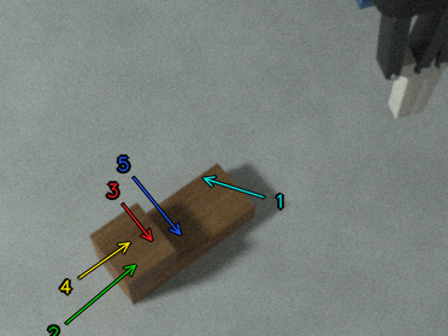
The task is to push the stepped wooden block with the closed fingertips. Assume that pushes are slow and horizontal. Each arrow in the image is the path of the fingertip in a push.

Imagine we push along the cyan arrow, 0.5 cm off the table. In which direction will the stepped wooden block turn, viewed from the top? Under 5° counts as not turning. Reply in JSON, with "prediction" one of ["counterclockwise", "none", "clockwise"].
{"prediction": "counterclockwise"}
